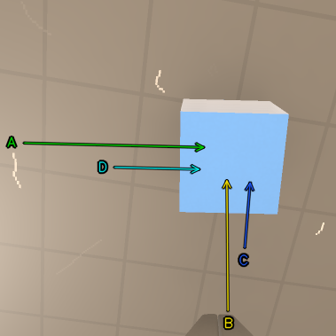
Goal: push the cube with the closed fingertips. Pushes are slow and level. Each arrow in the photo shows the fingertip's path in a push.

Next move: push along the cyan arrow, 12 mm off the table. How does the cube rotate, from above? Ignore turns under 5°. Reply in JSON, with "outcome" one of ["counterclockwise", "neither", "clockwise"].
{"outcome": "counterclockwise"}
